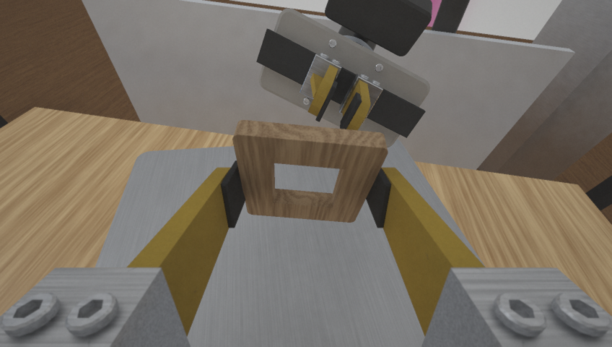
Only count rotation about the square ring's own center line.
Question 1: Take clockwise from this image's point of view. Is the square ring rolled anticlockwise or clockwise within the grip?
clockwise
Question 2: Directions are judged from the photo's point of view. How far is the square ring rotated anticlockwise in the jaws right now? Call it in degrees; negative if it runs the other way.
-5
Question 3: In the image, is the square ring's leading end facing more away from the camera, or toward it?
away
